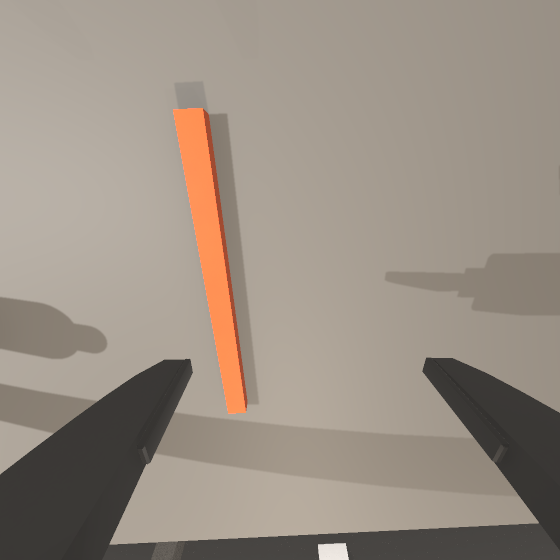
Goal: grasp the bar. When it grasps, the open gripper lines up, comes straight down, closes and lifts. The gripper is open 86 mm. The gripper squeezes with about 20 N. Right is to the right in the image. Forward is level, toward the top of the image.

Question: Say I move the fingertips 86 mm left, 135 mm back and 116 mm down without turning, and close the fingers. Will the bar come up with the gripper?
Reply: Yes
